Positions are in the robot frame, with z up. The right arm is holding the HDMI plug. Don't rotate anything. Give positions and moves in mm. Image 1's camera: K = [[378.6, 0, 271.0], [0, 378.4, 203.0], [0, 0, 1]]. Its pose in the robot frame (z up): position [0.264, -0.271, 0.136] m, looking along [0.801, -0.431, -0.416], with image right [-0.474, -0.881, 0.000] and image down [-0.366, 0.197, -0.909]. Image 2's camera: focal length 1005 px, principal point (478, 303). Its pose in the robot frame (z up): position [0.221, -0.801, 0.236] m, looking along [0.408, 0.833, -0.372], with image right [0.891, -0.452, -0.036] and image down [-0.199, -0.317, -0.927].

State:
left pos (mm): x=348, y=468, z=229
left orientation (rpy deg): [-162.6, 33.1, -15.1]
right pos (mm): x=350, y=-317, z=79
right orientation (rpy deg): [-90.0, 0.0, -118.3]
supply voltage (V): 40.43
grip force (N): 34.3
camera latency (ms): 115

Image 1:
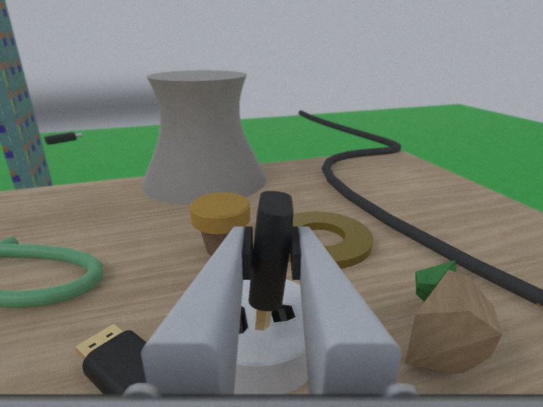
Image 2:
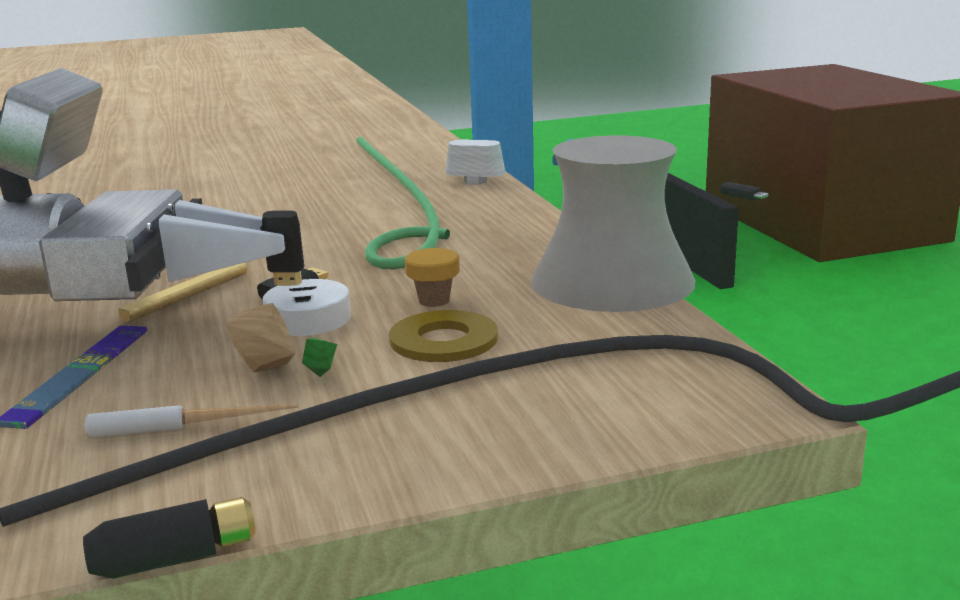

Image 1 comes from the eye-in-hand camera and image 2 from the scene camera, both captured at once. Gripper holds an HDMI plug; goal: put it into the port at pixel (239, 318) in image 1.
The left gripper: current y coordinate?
468
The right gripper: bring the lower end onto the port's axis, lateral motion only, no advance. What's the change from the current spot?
x=9, y=5, z=0
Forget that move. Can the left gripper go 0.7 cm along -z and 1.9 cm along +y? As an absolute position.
x=348, y=487, z=222
